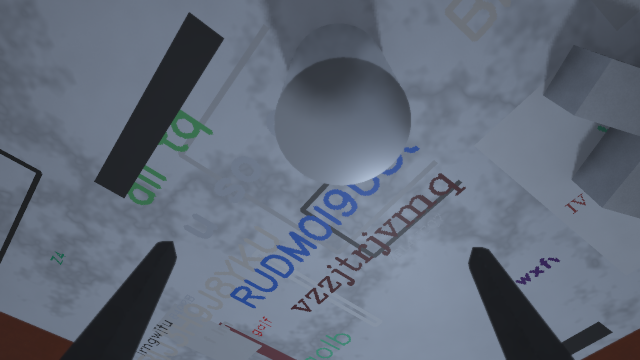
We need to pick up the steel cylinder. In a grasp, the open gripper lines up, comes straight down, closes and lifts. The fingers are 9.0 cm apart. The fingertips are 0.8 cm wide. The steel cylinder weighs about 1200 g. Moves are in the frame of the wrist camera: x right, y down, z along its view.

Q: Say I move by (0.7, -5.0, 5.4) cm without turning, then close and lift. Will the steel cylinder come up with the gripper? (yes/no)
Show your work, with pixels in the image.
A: Open fingertips: (237, 116) and (437, 120)
Their height above the table: 4.5 cm
Way in: clear.
The fingers overlap it by 3.0 cm from their tips.
Width at the pads: 4.9 cm
Once gripped, the pads press on it about 5° from head-on.
Weight: about 1200 g
Center of mass: (339, 95), 0.8 cm horizontally from the middle of where it's gripped
The pads can hold that.
Answer: yes

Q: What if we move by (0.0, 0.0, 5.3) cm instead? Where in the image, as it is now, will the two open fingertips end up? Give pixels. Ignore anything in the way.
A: (220, 227) and (423, 231)

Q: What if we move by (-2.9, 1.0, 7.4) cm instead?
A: (172, 243) and (352, 247)

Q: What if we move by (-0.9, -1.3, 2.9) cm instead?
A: (180, 202) and (415, 206)
